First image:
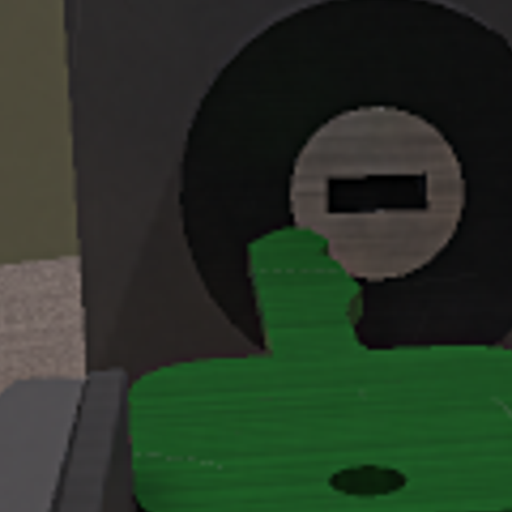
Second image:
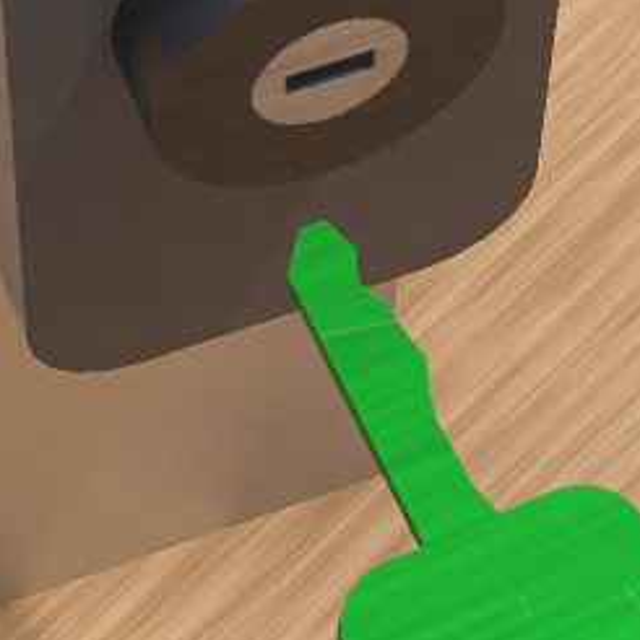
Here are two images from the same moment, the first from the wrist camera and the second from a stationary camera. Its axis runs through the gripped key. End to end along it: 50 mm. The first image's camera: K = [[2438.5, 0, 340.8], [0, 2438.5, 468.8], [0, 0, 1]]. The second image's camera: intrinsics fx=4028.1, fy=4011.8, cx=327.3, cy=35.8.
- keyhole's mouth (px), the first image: [377, 193]
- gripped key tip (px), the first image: [294, 242]
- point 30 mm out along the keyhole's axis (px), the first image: [397, 269]
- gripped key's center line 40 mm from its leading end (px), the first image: [357, 468]
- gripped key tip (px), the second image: [310, 230]
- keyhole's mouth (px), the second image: [330, 71]
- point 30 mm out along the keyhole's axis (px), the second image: [485, 395]
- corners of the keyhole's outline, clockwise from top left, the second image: [284, 76], [376, 47], [374, 67], [284, 96]
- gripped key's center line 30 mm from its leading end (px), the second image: [490, 582]
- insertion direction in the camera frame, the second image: [-0.37, -0.77, 0.51]
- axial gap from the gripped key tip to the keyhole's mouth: 11.8 mm
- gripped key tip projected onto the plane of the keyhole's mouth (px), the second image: [253, 105]
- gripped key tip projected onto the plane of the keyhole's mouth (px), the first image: [293, 214]
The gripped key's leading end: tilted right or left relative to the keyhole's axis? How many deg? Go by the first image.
left, 4°
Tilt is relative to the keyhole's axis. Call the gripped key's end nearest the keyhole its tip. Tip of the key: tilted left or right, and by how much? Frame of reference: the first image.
Left by 4°
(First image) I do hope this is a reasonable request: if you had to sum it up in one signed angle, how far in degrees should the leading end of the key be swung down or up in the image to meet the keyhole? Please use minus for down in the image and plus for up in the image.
-8°
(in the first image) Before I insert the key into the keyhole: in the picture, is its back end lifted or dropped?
Dropped
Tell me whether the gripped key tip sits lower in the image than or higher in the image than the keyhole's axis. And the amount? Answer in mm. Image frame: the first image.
lower, 1.5 mm
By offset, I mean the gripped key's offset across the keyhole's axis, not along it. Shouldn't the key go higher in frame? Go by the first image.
Yes
